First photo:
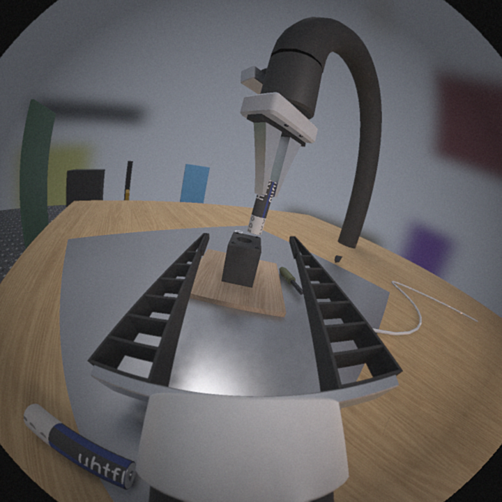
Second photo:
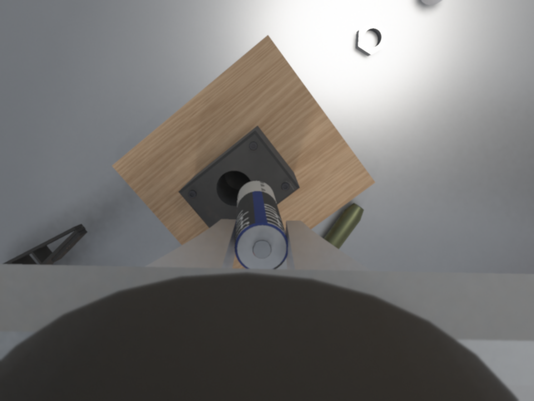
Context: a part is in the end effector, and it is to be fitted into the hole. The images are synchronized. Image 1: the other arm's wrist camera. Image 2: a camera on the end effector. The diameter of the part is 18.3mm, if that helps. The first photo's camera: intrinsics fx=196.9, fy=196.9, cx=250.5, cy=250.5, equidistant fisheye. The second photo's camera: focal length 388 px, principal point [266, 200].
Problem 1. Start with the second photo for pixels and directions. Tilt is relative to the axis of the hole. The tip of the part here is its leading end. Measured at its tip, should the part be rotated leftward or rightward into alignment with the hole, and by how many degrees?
Rightward, 3.4°
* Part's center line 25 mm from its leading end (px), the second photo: [257, 213]
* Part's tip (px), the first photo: [254, 232]

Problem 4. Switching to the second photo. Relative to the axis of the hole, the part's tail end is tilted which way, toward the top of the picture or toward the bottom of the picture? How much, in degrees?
Down, 1.4°
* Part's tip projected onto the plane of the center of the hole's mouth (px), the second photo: [256, 194]
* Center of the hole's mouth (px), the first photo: [244, 239]
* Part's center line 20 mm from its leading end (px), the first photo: [258, 216]
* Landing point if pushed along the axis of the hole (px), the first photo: [252, 239]

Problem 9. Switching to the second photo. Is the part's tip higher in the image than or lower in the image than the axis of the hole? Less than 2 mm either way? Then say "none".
Lower

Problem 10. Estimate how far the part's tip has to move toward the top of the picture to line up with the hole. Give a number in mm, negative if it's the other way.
3
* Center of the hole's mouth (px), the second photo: [234, 188]
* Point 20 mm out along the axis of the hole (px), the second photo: [230, 197]
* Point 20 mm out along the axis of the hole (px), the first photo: [247, 224]
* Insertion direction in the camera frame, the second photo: [0.00, -0.24, 0.97]
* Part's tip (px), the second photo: [255, 198]
